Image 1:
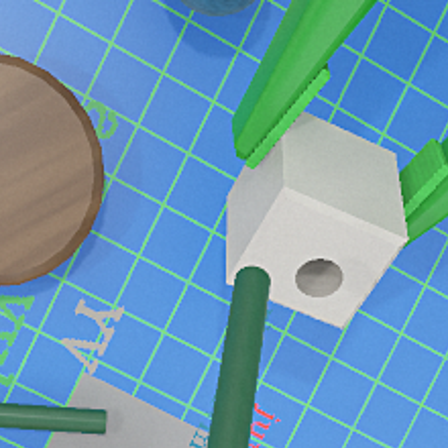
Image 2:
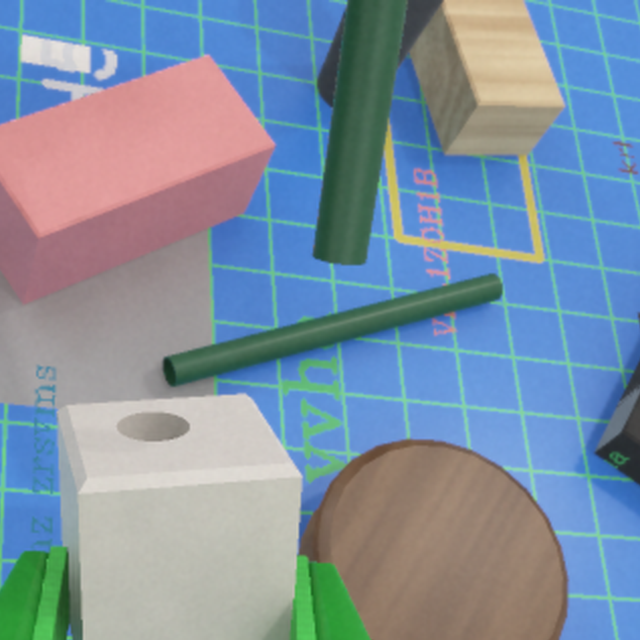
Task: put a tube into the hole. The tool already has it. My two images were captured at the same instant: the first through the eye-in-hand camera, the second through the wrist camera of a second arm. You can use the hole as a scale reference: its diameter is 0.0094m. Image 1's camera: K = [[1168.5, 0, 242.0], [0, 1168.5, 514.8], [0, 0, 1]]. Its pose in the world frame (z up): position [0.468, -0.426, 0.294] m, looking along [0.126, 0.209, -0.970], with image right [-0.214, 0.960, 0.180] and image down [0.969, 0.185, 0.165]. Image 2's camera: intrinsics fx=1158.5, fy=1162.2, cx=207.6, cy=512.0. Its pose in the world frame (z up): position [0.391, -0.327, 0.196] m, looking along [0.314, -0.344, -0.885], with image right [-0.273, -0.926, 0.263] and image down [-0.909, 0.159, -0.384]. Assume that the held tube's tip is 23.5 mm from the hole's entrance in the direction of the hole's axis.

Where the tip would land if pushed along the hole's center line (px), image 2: (325, 448)

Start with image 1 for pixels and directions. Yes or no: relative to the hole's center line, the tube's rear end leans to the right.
No

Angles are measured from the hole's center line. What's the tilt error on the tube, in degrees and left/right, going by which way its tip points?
5° right
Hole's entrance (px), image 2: (153, 426)
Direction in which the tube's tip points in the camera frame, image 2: [-0.10, 0.90, 0.42]
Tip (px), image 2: (339, 258)
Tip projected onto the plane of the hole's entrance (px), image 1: (252, 200)
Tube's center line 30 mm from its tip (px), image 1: (234, 401)
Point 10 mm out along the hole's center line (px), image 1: (321, 311)

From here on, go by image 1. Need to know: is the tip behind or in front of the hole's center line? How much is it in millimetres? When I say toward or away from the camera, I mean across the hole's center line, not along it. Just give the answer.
In front, 18.5 mm

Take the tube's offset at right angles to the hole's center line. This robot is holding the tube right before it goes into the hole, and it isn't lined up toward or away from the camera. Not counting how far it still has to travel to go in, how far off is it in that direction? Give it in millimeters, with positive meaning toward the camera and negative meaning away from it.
+18.5 mm
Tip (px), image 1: (252, 280)
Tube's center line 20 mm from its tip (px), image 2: (367, 70)
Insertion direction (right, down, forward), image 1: [0.00, -0.76, 0.65]
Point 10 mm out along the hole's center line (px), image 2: (153, 351)
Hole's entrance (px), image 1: (319, 278)

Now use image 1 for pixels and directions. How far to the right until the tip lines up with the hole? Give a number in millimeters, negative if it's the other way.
+12.1

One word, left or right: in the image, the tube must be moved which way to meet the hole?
right
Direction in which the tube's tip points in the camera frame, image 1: [0.10, -0.75, 0.66]

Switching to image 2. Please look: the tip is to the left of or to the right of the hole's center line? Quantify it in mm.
Right, 21.5 mm
